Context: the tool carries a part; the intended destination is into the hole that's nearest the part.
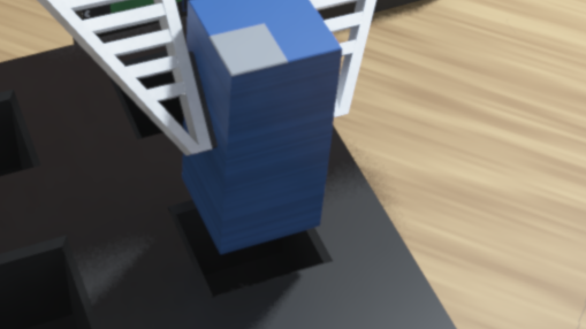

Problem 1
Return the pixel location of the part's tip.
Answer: (250, 202)
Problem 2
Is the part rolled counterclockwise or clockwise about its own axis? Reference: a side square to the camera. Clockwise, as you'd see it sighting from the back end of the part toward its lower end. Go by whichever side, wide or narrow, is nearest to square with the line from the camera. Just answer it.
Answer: counterclockwise
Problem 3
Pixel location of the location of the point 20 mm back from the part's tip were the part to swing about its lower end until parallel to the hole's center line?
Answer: (247, 130)
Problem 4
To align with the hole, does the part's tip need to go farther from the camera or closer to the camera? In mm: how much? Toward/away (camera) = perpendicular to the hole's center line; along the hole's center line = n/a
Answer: 1.8 mm farther
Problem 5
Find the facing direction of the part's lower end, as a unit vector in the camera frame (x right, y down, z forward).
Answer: [-0.06, 0.76, 0.65]
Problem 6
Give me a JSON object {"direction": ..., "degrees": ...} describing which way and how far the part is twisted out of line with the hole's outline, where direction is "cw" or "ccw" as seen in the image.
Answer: {"direction": "ccw", "degrees": 2.2}
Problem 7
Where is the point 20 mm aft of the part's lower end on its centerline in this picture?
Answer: (255, 132)
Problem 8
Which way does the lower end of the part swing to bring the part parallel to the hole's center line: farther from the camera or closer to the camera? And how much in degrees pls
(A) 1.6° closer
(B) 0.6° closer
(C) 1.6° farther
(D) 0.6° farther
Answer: A
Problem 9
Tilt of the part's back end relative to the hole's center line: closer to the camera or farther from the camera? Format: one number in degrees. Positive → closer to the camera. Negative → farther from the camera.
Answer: +1.6
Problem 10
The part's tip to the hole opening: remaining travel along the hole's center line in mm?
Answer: 11.1 mm
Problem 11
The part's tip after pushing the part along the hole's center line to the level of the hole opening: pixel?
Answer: (251, 239)
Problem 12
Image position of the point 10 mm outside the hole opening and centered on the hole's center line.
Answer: (247, 199)
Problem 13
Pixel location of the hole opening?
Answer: (248, 233)
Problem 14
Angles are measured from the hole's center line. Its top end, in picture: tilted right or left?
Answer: right
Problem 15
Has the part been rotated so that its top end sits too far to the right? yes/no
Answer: yes
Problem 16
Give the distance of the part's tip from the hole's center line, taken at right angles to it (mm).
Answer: 1.9
